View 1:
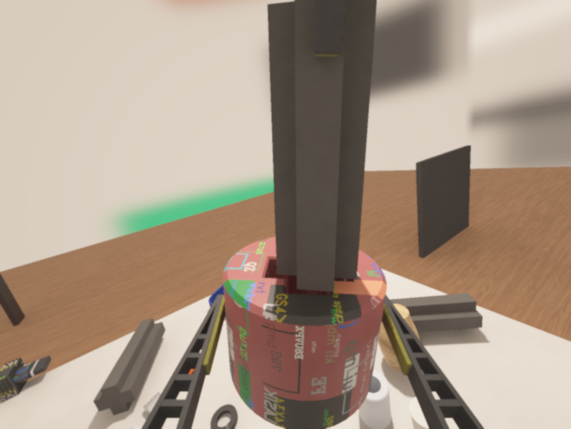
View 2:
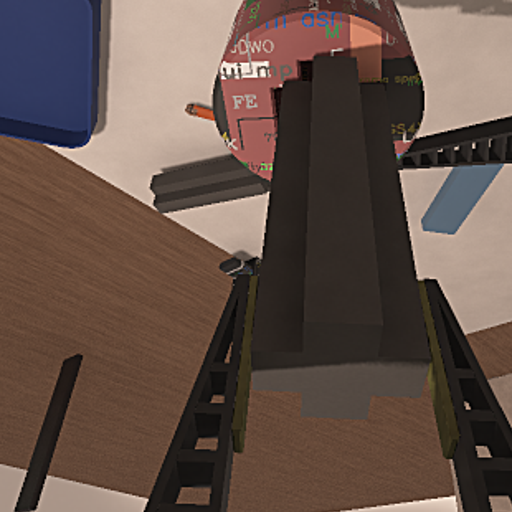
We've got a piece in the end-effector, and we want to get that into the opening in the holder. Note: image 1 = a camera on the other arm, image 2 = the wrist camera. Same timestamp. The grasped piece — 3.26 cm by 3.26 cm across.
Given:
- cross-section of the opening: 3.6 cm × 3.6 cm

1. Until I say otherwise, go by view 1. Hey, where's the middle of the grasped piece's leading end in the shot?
(316, 268)
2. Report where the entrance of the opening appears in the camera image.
(306, 267)
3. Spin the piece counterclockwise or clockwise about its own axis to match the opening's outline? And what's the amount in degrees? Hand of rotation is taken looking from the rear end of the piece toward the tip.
Counterclockwise, 5 degrees
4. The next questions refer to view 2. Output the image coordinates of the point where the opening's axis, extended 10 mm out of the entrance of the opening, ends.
(329, 125)
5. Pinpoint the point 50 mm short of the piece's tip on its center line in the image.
(334, 207)
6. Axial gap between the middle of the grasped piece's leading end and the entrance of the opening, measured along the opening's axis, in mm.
1 mm
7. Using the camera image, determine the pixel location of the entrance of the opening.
(328, 108)
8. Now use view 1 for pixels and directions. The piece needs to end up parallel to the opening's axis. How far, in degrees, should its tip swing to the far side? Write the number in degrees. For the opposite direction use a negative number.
1
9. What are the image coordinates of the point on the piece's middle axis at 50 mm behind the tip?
(318, 150)
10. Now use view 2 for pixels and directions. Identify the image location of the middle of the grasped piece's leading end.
(332, 99)
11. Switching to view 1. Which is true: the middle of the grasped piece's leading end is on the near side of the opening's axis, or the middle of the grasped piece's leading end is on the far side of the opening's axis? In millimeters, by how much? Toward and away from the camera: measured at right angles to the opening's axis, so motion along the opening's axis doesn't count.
Near side, 1 mm
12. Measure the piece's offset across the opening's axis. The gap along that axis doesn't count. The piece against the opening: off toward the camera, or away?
toward the camera
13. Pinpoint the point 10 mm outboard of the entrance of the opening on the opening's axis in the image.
(307, 247)
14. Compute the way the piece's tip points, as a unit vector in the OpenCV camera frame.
[0.02, 0.96, 0.28]
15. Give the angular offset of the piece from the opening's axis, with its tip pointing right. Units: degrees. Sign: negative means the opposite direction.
2
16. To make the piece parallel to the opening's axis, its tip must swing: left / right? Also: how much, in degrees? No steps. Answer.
Left, 2 degrees
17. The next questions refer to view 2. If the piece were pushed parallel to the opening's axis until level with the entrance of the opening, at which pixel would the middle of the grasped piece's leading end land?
(332, 98)
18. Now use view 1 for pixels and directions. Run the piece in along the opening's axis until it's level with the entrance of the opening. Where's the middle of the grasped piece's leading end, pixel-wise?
(316, 269)
